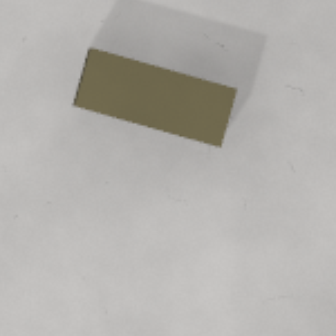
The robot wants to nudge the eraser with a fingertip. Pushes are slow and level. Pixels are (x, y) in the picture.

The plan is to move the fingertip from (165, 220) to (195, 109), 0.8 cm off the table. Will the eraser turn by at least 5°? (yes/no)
yes
